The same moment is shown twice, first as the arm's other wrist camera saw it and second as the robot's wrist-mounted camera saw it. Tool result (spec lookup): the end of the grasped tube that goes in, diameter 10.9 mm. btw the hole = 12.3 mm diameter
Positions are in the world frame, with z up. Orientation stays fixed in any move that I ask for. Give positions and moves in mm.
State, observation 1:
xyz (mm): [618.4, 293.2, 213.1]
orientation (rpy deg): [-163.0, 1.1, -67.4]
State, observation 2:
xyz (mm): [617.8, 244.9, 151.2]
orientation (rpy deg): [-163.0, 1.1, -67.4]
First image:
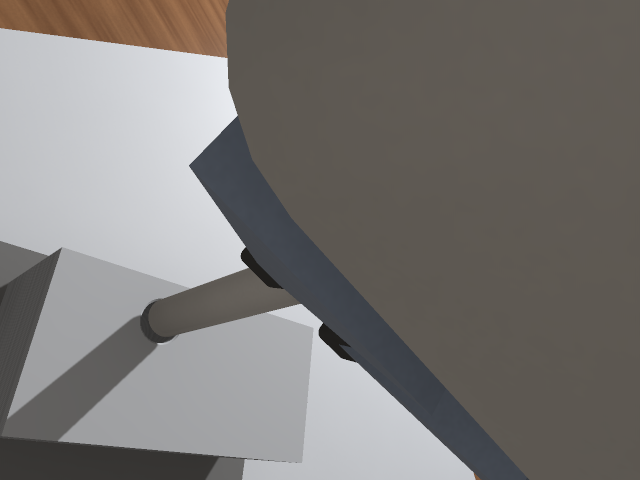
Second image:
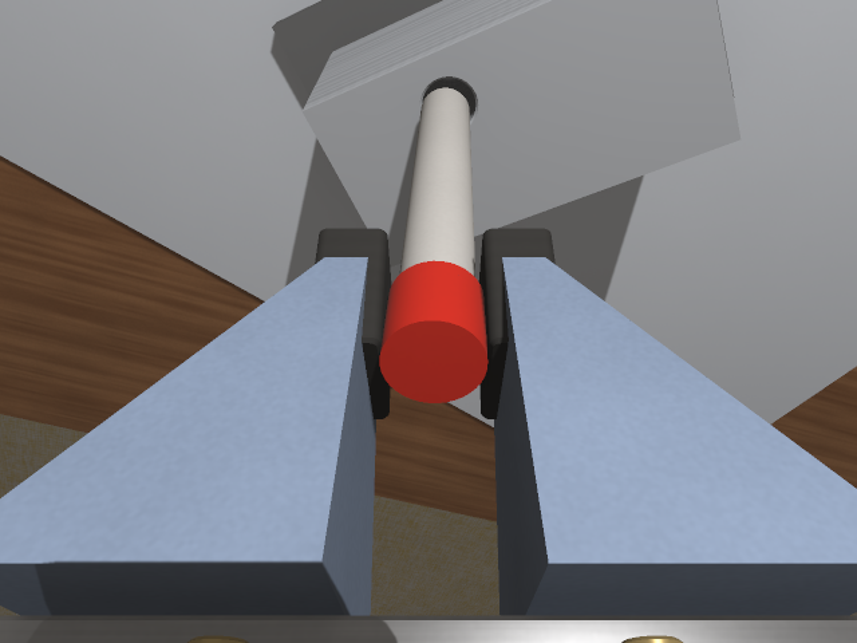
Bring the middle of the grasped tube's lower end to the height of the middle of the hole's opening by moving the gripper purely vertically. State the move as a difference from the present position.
[0.0, 0.0, -3.0]
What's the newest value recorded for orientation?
[-163.0, 1.1, -67.4]
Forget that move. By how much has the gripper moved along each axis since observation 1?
[-0.6, -48.3, -61.9]
